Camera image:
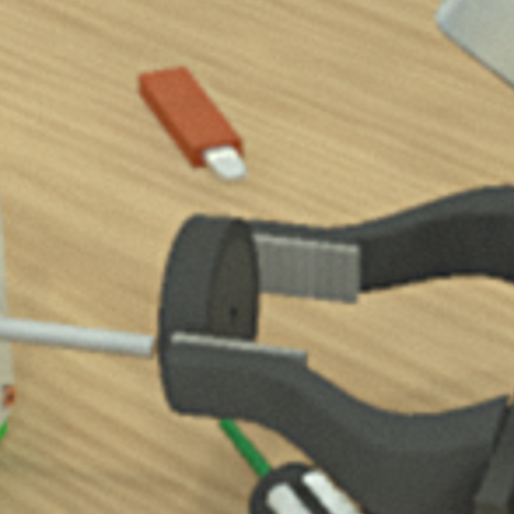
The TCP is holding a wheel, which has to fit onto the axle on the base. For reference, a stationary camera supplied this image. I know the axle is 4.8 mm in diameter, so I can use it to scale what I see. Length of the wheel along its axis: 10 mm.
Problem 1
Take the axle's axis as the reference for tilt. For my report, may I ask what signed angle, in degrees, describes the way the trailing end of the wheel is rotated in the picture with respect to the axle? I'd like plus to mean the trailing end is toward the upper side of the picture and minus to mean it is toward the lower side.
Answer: +2°
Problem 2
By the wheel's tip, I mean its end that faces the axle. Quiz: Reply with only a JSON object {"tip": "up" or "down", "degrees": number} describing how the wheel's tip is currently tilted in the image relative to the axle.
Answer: {"tip": "down", "degrees": 2}
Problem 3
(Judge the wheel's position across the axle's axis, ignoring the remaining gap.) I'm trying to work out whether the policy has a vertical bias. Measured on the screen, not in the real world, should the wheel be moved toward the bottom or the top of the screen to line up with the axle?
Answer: Bottom
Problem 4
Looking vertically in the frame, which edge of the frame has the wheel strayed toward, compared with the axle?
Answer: The top edge
